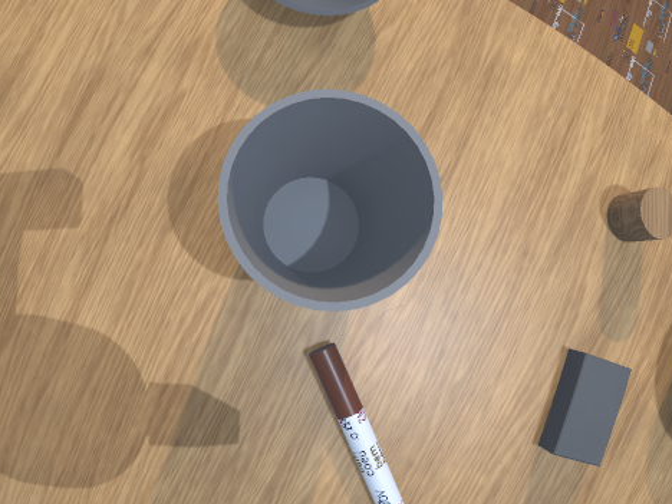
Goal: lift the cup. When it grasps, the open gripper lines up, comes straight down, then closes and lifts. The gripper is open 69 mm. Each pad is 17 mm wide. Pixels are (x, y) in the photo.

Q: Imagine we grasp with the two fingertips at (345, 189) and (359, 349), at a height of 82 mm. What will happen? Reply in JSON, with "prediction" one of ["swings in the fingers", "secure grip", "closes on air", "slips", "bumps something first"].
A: {"prediction": "secure grip"}
